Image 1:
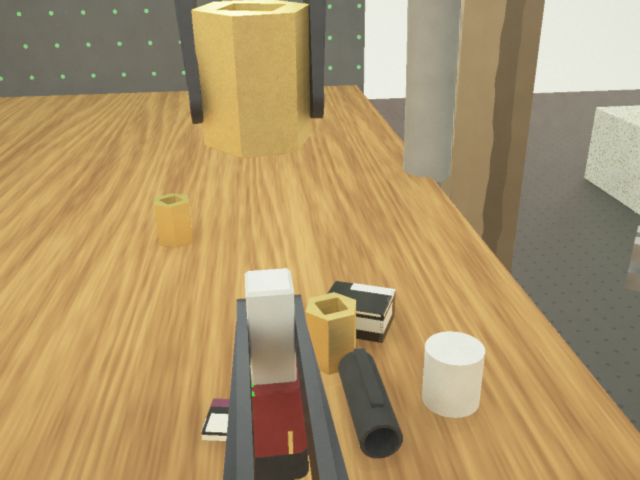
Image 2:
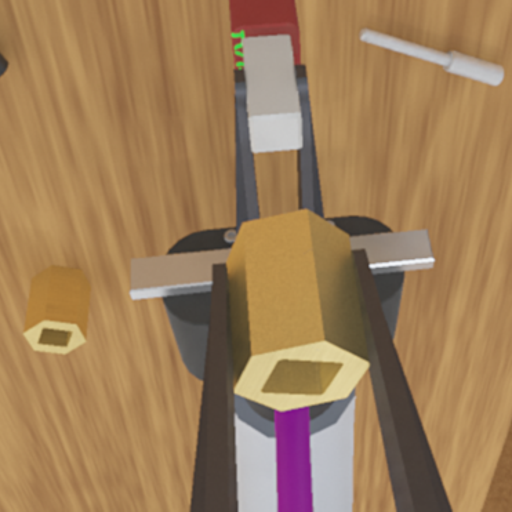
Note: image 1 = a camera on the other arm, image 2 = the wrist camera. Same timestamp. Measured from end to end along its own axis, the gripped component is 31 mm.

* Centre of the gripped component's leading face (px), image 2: [287, 247]
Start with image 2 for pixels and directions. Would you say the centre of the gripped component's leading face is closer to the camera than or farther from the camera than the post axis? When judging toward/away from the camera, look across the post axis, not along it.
Closer
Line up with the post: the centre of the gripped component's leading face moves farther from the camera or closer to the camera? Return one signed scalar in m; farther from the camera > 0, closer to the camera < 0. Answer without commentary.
0.0046
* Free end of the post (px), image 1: [268, 279]
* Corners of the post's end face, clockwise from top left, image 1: [247, 271], [286, 268], [290, 289], [248, 292]
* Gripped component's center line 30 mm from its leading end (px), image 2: [301, 372]
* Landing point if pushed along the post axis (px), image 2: [273, 122]
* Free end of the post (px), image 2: [276, 135]
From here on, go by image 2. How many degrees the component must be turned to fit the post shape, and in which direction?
19° counterclockwise
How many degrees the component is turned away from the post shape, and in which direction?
19° clockwise
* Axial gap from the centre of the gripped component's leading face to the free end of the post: 0.0377 m
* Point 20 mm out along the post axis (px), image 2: [283, 197]
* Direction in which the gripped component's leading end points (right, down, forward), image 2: [-0.14, -0.75, 0.64]
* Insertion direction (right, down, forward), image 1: [0.01, 0.88, 0.47]
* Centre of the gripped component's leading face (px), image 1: [259, 140]
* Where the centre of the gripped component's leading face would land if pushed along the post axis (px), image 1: [266, 271]
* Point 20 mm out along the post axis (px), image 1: [264, 212]
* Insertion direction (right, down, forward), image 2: [-0.14, -0.75, 0.64]
